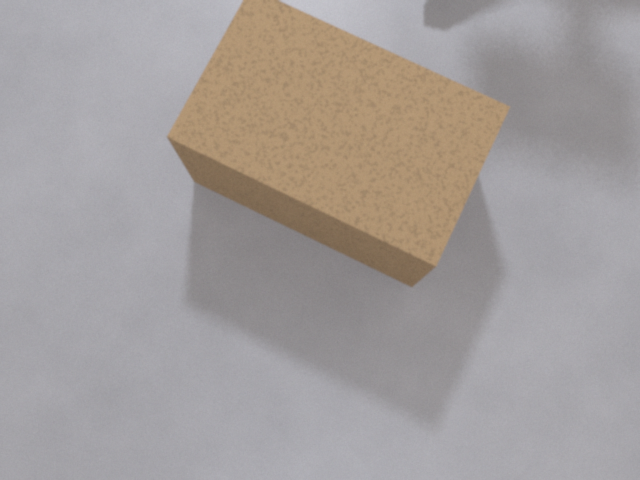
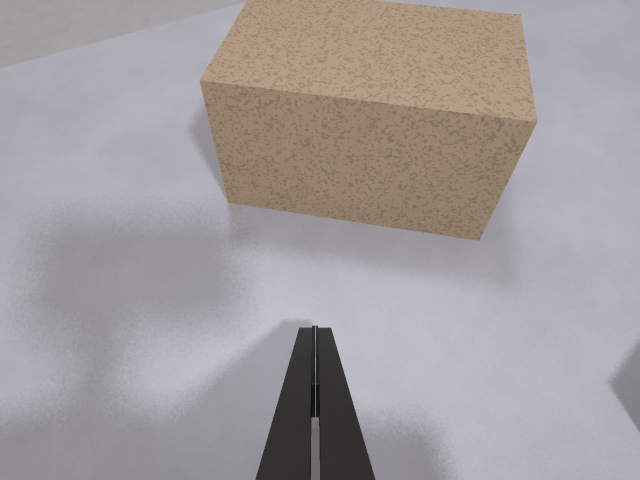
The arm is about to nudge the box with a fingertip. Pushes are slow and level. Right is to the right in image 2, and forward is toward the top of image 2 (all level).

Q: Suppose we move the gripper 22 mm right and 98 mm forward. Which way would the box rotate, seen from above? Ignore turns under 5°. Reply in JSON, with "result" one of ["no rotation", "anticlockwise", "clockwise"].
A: {"result": "no rotation"}

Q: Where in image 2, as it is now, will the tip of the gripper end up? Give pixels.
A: (364, 136)

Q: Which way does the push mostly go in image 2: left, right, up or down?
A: up

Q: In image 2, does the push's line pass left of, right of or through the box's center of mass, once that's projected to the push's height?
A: Through it

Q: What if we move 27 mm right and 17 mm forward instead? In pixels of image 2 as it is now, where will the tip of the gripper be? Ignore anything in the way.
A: (395, 292)
